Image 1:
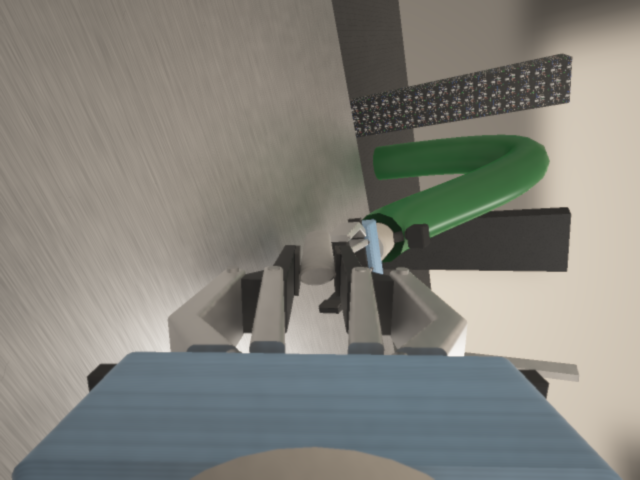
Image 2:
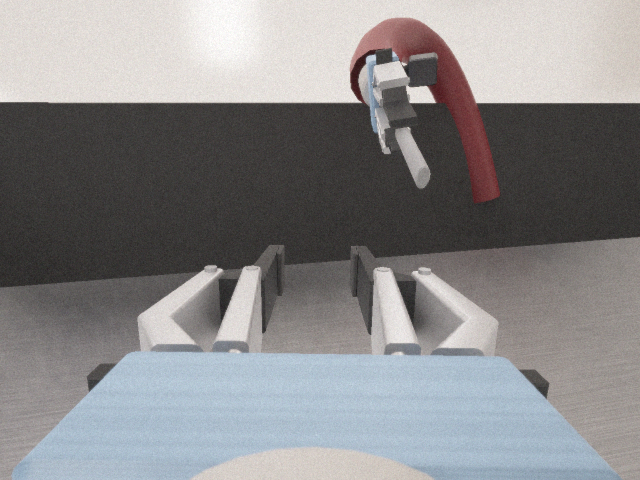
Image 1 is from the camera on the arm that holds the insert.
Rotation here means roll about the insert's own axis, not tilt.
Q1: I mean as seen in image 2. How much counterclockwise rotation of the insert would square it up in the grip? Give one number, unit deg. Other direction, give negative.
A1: 8

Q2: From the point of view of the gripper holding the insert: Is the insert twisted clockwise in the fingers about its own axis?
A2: No

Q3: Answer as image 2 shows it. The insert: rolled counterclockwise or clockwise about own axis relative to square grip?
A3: Clockwise

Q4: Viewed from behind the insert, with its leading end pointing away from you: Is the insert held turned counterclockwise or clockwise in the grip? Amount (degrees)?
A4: Counterclockwise, 8 degrees
